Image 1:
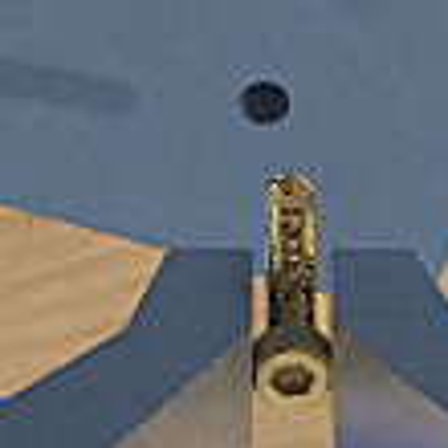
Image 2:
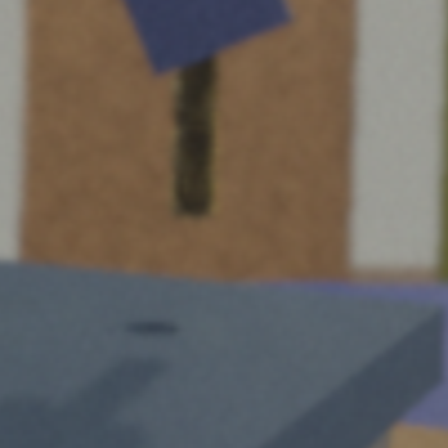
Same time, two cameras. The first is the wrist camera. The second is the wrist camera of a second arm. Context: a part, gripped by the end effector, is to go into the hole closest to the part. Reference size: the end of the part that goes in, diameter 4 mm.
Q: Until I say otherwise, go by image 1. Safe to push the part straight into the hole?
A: Not yet. Shift the part 2.0 mm left and 3.1 mm closer to the camera. Then slide it straight in.
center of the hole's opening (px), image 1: [264, 103]
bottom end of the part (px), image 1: [288, 191]
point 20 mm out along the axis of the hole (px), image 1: [264, 244]
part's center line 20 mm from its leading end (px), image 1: [291, 348]
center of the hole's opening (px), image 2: [151, 328]
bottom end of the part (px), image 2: [192, 214]
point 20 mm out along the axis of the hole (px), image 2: [157, 75]
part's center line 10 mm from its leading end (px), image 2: [195, 89]
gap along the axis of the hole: 8.8 mm
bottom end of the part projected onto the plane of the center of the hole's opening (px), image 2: [189, 324]
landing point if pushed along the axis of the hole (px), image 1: [287, 132]
